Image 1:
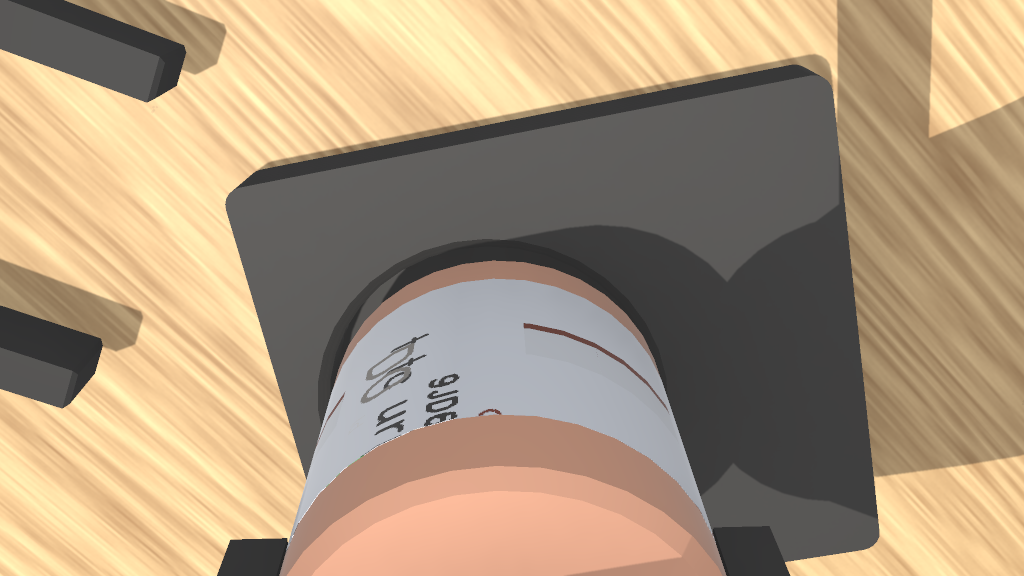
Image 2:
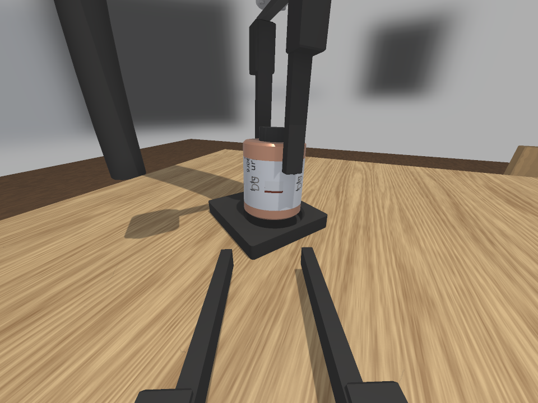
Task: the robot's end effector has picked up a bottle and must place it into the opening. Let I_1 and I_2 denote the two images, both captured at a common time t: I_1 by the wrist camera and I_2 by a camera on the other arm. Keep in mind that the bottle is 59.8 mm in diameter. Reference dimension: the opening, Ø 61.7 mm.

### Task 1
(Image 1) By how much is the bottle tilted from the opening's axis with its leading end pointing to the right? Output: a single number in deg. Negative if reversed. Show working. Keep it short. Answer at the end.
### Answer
Leading end at (498, 409)
30 mm back along its center line: (500, 501)
If it were straight, that would be at (490, 491)
The difference has a component of 10.9 px to the right
At about 6.38 px/mm, that's 10.9 / 6.38 = 1.7 mm
Its rear end leans asin(1.7 / 30) = 3° that way, so its leading end points to the left
So: -3
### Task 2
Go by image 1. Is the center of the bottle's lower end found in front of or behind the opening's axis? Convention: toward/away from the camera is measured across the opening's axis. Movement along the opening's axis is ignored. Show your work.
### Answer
Image 1: leading end at (498, 409), opening at (492, 407)
Image 2: leading end at (272, 208), opening at (273, 211)
Let g be the gap along the axis, d the offset away from image 1's camera, and s the offset to the right in image 1
s ≈ 1.2 mm
In image 1 it looks 0.2 mm out along the axis: 0.43 g + 0.9 d - 0.01 s = 0.2
In image 2 it looks 3.7 mm out along the axis: 0.88 g + 0.15 d + 0.45 s = 3.7
Solving: g = 3.9 mm, d = -1.6 mm
So: In front
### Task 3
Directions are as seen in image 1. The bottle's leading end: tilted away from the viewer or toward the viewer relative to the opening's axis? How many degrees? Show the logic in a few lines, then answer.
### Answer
Leading end at (498, 409)
30 mm back along its center line: (500, 501)
If it were straight, that would be at (490, 491)
The difference has a component of 9.0 px away from the viewer
At about 5.62 px/mm, that's 9.0 / 5.62 = 1.6 mm
Its rear end leans asin(1.6 / 30) = 3° that way, so its leading end points toward the viewer
So: 3° toward
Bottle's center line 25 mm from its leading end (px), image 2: (272, 185)
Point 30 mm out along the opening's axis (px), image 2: (274, 185)
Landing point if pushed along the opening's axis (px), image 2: (272, 211)
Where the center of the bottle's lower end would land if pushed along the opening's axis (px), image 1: (499, 400)
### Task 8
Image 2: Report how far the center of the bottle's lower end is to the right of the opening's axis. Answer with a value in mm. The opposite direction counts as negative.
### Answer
-1.9
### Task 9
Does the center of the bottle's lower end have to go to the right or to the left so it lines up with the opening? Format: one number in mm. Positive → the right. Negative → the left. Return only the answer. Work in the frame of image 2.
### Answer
1.9
